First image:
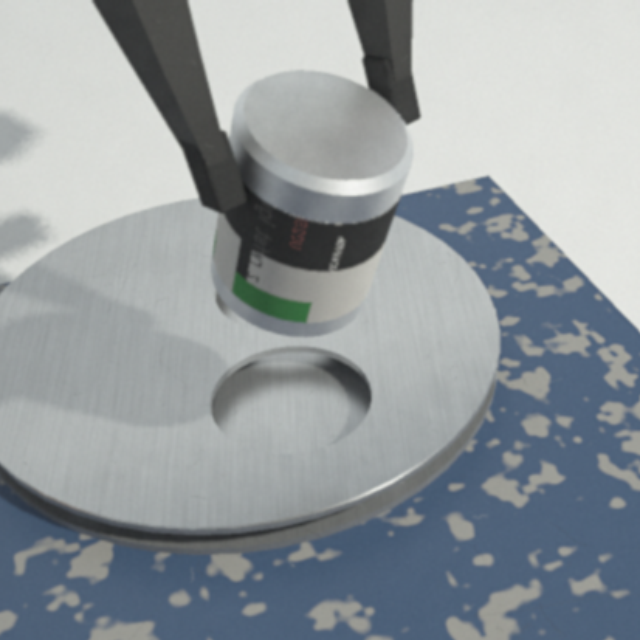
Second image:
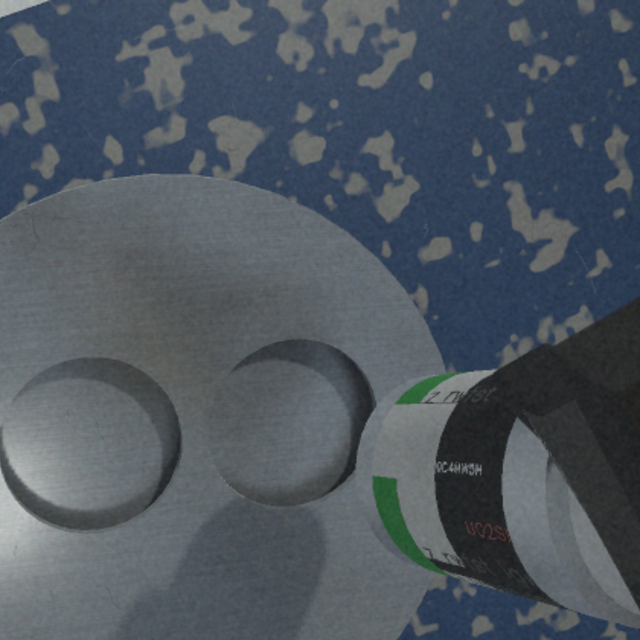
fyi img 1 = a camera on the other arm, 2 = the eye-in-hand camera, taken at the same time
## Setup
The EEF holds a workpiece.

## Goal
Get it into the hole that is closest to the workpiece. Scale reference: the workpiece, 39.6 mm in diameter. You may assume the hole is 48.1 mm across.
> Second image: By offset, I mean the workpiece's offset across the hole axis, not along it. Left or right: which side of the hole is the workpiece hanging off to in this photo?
right
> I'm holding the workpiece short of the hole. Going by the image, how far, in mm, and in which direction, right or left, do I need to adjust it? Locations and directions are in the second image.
12.2 mm, left
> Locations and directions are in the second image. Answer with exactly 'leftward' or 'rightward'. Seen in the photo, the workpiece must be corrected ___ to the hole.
leftward
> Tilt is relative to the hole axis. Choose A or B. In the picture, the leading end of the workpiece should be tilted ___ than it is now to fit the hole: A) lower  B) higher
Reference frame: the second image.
B
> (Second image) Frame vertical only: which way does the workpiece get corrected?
Toward the bottom
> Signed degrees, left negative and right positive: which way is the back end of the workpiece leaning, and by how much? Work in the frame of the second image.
+11°
